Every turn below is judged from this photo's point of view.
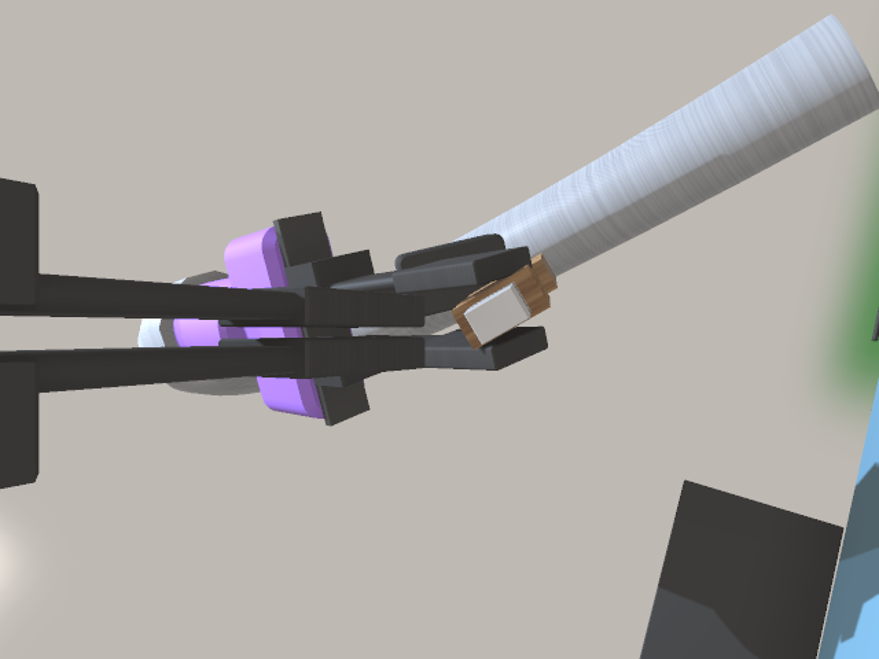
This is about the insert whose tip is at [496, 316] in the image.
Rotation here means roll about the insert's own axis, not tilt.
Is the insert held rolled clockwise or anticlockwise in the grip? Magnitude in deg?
anticlockwise, 19°
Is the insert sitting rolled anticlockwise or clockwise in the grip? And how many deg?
anticlockwise, 19°
